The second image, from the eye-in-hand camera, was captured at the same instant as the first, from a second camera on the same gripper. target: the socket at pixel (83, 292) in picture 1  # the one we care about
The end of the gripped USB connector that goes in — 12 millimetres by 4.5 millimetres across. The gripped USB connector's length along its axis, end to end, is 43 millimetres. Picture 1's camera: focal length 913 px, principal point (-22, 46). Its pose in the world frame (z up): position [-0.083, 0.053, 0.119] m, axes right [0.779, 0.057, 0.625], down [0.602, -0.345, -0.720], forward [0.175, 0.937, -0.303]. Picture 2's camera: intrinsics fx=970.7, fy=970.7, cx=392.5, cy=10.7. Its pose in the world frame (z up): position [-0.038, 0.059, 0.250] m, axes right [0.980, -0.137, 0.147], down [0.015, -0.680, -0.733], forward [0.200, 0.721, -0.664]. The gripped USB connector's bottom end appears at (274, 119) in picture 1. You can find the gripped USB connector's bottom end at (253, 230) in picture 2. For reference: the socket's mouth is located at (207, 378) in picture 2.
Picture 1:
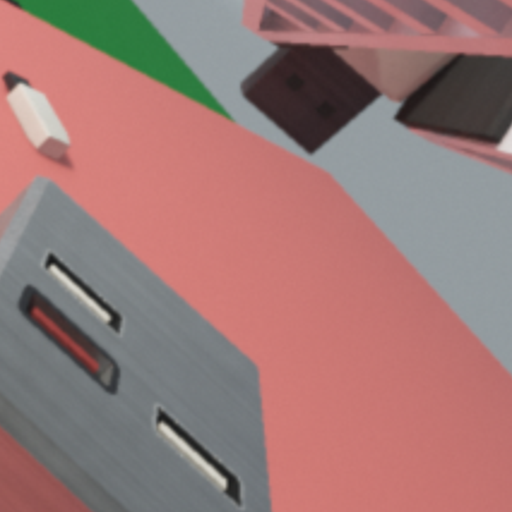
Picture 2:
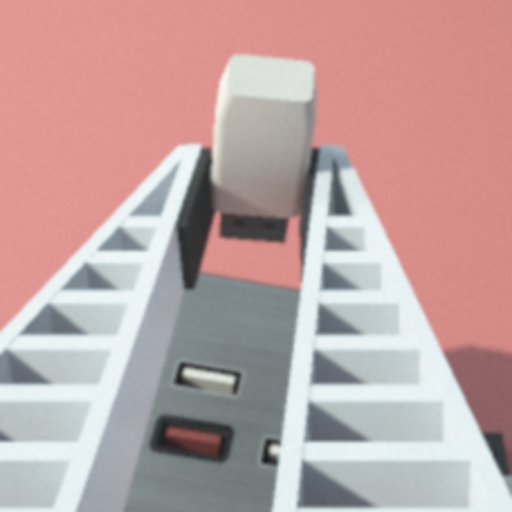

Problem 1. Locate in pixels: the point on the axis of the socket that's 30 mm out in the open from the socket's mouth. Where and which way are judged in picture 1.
(256, 125)
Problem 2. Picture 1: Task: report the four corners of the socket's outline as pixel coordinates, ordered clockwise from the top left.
(49, 250), (122, 317), (119, 335), (42, 266)
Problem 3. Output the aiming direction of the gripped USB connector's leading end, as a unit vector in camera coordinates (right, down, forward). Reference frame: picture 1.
[-0.63, 0.69, 0.35]
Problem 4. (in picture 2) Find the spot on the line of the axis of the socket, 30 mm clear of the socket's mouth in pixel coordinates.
(211, 293)
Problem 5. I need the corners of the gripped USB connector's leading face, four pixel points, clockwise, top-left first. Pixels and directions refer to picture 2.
(221, 217), (287, 222), (285, 244), (218, 238)
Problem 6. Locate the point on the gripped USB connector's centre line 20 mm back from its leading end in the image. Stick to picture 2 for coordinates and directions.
(260, 166)
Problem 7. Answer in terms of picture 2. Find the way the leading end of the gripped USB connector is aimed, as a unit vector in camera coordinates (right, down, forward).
[-0.16, 0.69, 0.70]
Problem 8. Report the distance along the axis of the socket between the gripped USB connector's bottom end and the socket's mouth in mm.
29.7 mm
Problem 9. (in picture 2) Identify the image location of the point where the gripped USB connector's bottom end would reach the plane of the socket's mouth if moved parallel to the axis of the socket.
(245, 316)
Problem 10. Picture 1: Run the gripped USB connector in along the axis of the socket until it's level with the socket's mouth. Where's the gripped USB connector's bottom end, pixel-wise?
(119, 267)
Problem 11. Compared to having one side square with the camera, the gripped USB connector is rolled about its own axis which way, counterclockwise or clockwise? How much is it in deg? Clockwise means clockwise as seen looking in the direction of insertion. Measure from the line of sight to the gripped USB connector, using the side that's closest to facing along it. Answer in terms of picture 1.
20 degrees counterclockwise
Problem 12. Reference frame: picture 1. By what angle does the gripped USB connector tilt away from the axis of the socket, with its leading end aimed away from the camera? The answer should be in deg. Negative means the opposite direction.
3
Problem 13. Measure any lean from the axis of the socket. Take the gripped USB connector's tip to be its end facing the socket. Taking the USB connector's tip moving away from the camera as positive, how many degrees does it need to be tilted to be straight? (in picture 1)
-3°
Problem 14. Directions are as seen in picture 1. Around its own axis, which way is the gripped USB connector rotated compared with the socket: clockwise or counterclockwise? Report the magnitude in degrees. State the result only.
7 degrees counterclockwise
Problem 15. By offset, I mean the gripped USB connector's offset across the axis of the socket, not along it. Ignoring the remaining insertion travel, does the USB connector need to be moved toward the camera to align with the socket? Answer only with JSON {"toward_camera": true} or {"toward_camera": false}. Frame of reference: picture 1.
{"toward_camera": true}
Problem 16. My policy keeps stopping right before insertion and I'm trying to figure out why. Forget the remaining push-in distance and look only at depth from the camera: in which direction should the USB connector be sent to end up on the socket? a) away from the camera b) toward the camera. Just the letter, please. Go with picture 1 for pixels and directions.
b
